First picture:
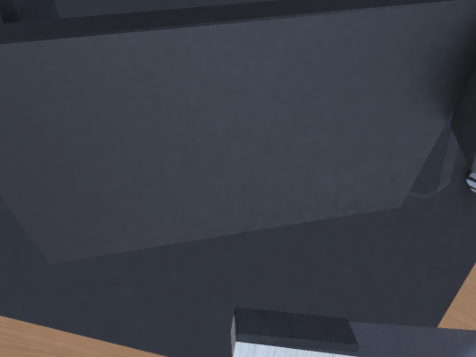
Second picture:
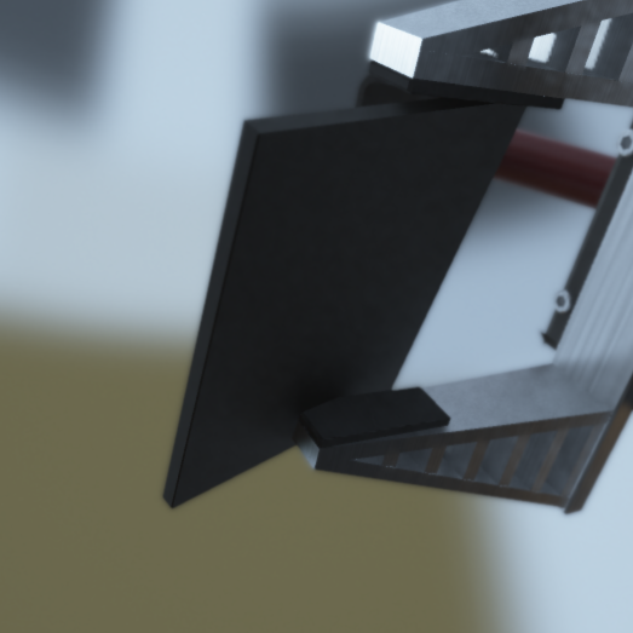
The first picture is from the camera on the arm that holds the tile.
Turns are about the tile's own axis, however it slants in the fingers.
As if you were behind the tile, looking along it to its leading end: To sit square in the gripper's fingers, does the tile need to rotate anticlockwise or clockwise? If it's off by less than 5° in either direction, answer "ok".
clockwise

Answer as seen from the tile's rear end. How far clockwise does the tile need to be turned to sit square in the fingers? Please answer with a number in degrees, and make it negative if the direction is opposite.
+10
